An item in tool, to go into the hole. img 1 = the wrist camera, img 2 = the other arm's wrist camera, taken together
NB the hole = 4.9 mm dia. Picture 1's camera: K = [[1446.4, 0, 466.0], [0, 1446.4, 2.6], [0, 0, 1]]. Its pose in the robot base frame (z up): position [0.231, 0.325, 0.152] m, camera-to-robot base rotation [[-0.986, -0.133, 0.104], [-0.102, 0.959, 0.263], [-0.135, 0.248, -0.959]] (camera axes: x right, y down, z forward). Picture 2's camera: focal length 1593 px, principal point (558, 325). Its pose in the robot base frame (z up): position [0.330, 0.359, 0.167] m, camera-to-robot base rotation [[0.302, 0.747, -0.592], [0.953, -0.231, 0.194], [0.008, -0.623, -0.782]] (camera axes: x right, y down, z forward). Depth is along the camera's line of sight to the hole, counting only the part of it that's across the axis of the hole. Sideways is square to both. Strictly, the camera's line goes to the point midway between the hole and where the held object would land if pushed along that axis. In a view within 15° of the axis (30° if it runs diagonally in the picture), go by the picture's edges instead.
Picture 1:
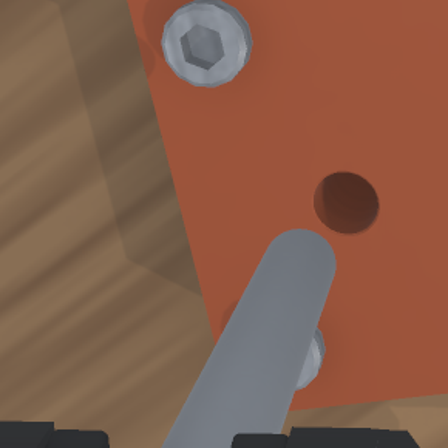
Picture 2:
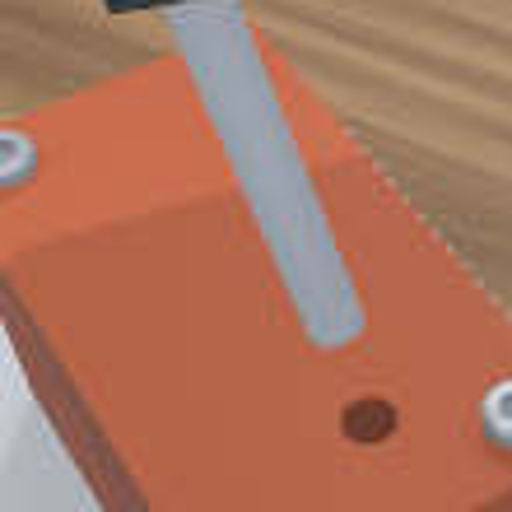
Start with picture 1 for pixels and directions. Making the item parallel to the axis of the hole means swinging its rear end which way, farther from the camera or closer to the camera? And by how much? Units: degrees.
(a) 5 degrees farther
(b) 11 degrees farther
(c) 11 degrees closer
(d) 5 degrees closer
b

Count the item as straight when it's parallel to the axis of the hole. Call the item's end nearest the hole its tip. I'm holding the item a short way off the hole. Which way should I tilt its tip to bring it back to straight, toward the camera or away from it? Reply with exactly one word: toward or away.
toward

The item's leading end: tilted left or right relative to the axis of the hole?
Left

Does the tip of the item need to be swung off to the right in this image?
Yes.

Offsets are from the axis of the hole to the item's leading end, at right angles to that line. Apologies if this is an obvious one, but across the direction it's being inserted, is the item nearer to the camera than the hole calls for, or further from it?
nearer

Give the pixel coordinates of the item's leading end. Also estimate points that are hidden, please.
(299, 264)

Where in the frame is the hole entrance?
(345, 203)

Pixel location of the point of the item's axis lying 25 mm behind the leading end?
(234, 413)

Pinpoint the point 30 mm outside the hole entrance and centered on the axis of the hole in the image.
(226, 414)

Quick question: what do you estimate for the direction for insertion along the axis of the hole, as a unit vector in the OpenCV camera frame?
[0.13, -0.25, 0.96]

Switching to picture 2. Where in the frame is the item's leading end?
(336, 324)

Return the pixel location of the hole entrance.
(369, 419)

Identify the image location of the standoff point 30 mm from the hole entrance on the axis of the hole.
(333, 179)

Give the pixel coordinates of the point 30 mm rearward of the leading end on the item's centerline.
(208, 25)

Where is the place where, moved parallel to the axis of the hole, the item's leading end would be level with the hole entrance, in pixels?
(352, 424)

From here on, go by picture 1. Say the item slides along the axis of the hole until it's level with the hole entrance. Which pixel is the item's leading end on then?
(346, 185)
